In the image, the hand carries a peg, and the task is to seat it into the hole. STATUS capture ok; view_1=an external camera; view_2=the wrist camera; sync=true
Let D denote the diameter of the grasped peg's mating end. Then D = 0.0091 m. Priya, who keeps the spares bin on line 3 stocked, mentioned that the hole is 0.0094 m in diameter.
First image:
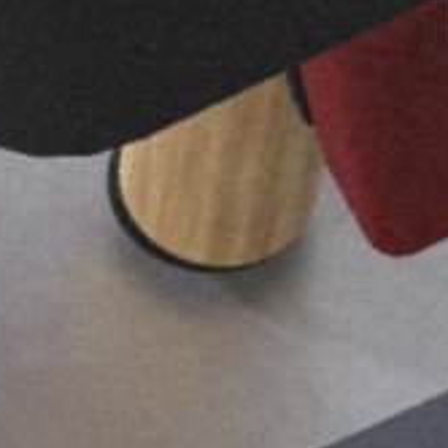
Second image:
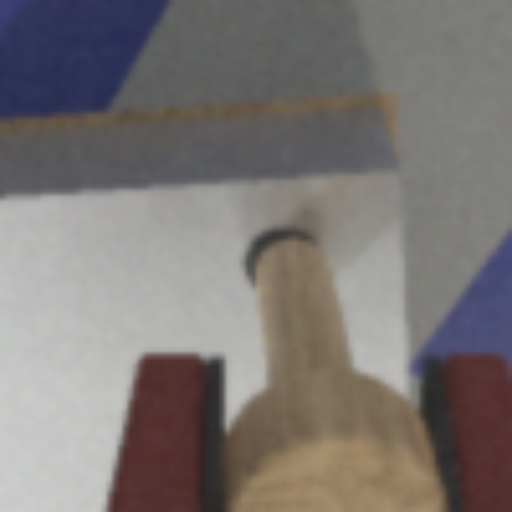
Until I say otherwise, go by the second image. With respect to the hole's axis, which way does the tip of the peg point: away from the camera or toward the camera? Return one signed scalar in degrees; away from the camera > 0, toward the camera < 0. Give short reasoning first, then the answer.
If it were straight, the peg would be seen about 24° from end-on
It's seen about 26° from end-on
Its back end leans 26 - 24 = 2° away from the camera, so its tip points toward the camera
Final answer: -2
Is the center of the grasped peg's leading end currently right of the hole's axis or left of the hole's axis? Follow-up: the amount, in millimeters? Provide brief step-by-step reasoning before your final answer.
Tip at (293, 274), hole at (283, 263)
Gap along the axis ≈ 2.6 mm
Pushed straight in, it lands at (293, 265)
Its miss has a component of 9.2 px right
Scale that way ≈ 8.49 px/mm
Offset = 9.2 / 8.49 = 1.1 mm
Final answer: Right, 1.1 mm
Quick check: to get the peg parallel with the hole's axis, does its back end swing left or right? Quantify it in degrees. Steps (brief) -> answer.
Tip at (293, 274)
30 mm back along its center line: (315, 403)
If it were straight, that would be at (303, 395)
The difference has a component of 11.9 px right
At about 10.06 px/mm, that's 11.9 / 10.06 = 1.2 mm
Its back end leans asin(1.2 / 30) = 2° that way, so its tip points left
Final answer: Left, 2°
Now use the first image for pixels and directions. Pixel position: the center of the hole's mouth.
(208, 184)
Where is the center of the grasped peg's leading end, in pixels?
(219, 176)
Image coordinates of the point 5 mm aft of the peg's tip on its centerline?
(229, 123)
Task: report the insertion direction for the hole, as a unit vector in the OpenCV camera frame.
[-0.11, 0.52, 0.85]
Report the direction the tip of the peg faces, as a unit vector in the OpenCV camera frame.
[-0.10, 0.48, 0.87]
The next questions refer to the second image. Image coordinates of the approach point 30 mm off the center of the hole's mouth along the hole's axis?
(291, 381)
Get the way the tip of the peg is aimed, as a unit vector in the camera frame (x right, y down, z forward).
[-0.06, -0.44, 0.89]
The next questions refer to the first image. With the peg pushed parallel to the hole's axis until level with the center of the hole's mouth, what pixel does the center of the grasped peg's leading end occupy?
(213, 205)
